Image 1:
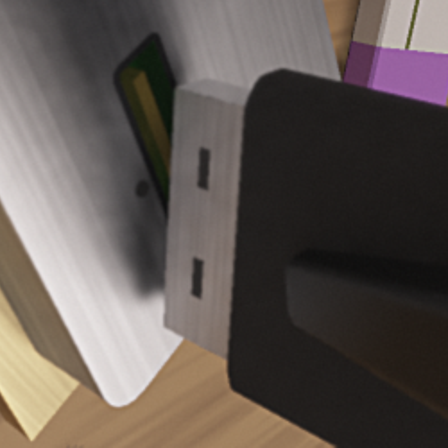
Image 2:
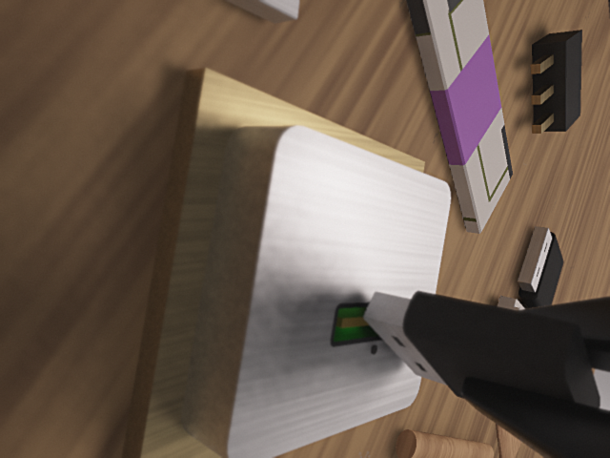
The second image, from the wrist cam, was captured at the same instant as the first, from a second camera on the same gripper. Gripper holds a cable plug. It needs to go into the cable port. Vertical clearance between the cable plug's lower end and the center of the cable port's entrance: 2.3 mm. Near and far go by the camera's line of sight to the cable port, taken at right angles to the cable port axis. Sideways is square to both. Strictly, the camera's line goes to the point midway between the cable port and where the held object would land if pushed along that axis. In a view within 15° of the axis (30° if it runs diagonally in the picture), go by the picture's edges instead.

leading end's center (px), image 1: [183, 203]
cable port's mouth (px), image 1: [171, 153]
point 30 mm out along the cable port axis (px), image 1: [428, 252]
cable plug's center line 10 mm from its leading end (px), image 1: [259, 233]
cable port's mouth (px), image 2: [378, 321]
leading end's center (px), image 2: [396, 336]
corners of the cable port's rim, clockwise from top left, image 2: [338, 308], [414, 304], [409, 331], [333, 341]
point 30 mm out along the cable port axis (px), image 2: [527, 367]
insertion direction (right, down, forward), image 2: [-0.75, -0.12, 0.66]
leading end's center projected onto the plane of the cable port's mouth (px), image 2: [387, 333]
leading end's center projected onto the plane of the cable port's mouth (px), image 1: [168, 196]

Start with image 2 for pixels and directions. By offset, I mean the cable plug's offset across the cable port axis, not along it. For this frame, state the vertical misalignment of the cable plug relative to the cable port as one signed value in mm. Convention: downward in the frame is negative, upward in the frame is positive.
-2 mm

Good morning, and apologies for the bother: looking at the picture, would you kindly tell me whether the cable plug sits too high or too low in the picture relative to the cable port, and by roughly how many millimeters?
Too low, by 2 mm

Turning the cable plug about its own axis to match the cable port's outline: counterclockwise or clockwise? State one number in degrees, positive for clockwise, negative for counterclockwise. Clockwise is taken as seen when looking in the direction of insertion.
-30

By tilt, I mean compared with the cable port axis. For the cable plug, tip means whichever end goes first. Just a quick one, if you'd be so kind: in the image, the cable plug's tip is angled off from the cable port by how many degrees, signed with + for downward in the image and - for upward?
+2°

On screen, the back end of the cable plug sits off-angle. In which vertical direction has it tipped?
Up

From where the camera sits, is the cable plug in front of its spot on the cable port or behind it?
behind

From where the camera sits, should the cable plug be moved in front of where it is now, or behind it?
in front

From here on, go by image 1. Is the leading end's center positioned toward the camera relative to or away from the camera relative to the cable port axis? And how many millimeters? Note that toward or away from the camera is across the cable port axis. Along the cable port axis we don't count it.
away, 2 mm
